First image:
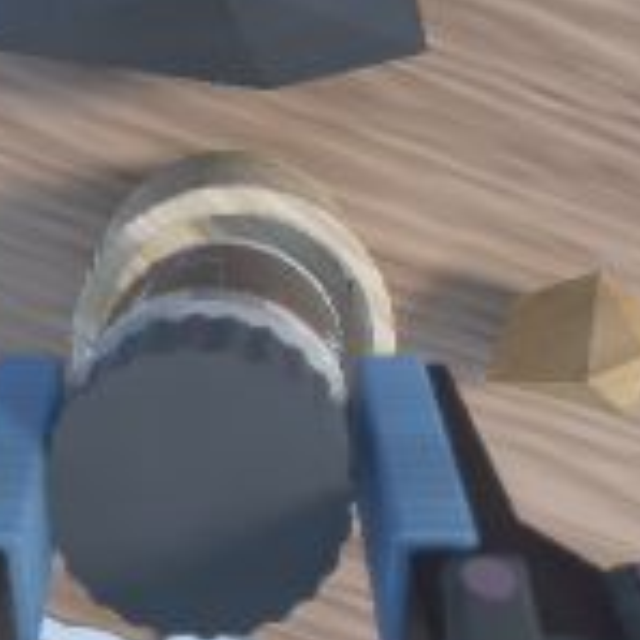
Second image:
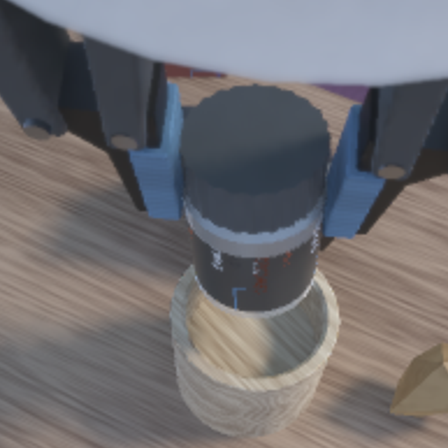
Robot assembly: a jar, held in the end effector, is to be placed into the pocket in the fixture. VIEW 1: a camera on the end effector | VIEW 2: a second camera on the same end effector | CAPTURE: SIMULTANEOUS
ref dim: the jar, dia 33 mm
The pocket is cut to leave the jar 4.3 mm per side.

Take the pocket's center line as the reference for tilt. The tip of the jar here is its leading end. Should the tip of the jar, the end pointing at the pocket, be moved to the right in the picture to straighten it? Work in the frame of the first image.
No

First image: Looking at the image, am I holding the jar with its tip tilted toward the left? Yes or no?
No

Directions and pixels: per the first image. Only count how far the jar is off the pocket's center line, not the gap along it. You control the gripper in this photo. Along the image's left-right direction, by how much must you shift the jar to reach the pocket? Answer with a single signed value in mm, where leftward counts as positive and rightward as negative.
-1.2 mm

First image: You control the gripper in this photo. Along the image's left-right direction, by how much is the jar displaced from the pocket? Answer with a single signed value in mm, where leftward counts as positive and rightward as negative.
+1.2 mm

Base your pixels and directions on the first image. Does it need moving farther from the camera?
Yes.
